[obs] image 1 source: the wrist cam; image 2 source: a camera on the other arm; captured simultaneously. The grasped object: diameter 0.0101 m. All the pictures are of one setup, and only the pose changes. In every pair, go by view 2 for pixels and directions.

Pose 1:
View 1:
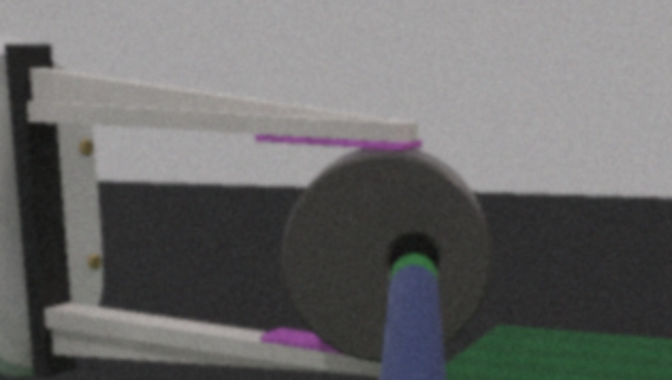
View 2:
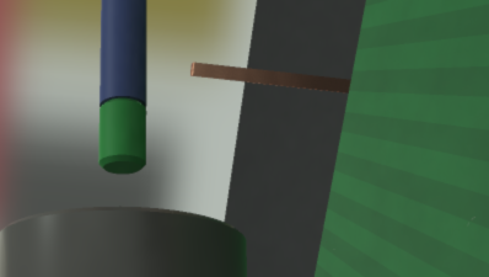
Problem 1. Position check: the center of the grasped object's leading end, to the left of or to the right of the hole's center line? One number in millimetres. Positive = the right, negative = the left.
0.0
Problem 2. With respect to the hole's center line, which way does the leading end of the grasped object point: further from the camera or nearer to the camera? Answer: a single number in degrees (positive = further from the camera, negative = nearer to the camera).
0
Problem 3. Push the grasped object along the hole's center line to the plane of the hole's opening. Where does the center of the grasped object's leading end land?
(121, 248)

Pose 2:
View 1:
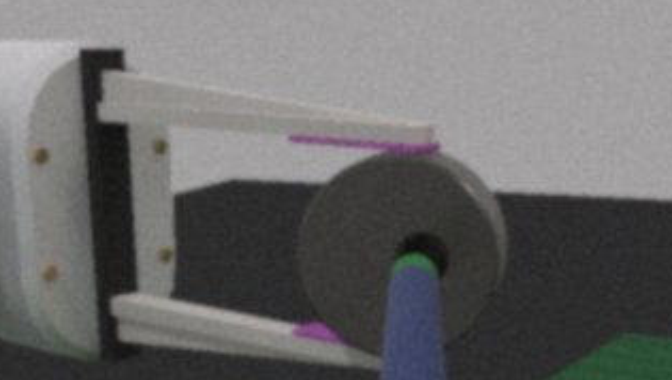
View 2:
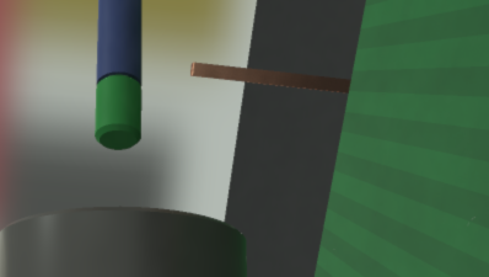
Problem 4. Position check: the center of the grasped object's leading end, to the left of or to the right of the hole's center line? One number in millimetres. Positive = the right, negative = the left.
-1.0
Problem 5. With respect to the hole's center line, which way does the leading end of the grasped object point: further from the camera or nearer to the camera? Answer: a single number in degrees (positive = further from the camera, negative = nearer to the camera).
-9
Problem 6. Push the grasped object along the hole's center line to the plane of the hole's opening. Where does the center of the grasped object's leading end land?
(116, 250)
